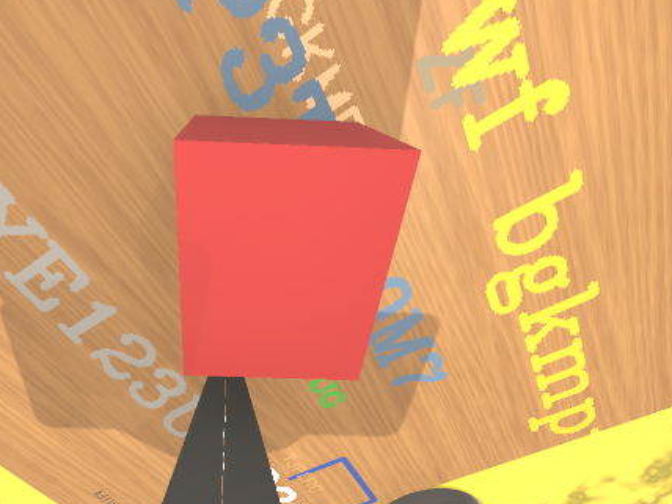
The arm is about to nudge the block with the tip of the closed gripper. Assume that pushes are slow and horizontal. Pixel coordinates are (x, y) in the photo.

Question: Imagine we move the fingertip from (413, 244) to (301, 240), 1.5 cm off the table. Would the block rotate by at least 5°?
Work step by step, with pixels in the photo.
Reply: In the photo, it goes mostly left.
The center of mass is at (274, 243). Projected to the push's height, it's at (272, 234).
The push's line passes through the center of mass.
Pushing left, through the center of mass, slides it with almost no turn.
Answer: No.
